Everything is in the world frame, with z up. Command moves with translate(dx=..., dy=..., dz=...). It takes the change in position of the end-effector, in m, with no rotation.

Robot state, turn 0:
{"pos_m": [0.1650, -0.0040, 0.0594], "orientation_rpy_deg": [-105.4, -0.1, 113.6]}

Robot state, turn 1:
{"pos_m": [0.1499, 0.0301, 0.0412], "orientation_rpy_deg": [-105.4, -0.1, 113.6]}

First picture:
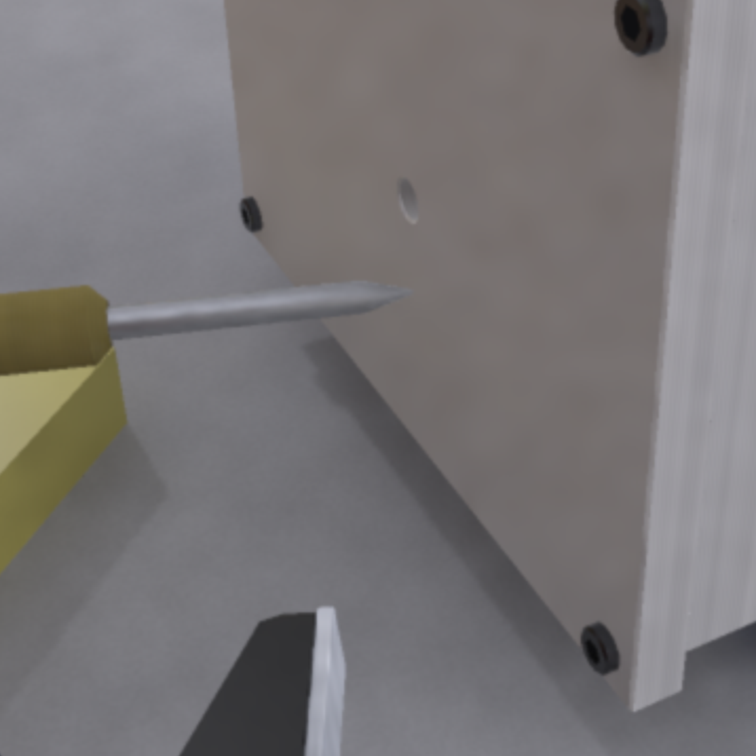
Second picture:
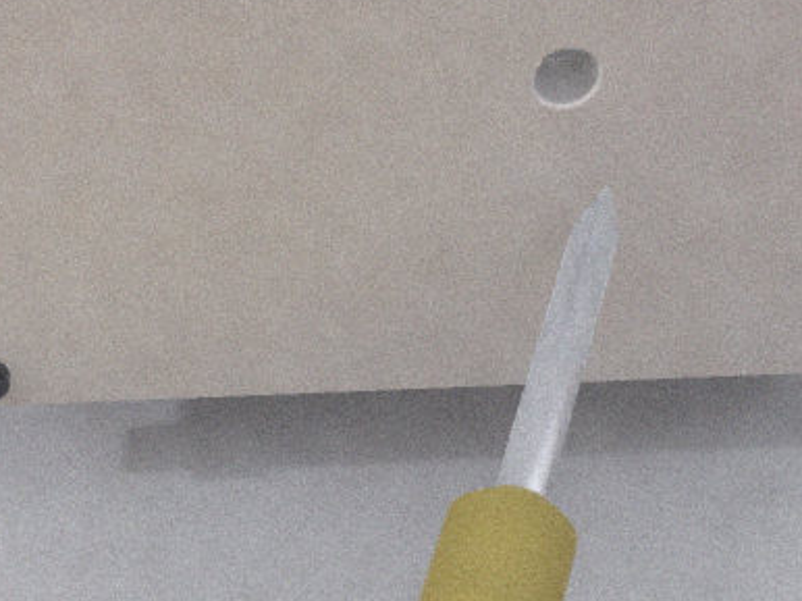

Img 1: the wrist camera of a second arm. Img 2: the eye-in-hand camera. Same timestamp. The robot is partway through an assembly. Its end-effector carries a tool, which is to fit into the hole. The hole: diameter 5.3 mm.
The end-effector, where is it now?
[0.1499, 0.0301, 0.0412]
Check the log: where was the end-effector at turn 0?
[0.1650, -0.0040, 0.0594]
